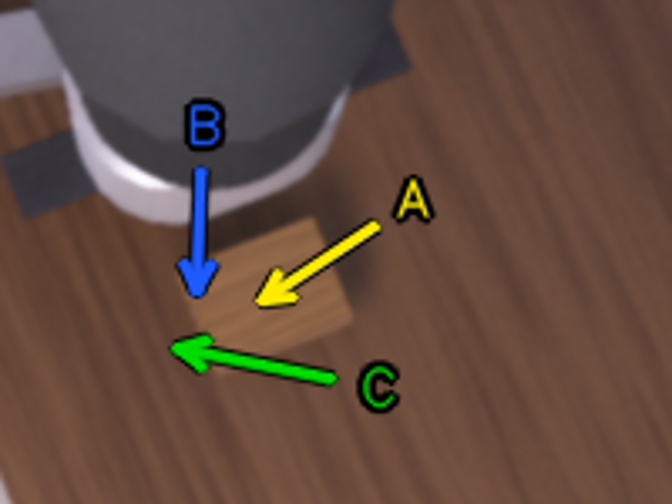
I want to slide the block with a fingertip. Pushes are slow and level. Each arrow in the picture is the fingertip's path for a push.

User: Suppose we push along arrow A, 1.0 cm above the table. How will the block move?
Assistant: It slides along with almost no turn.
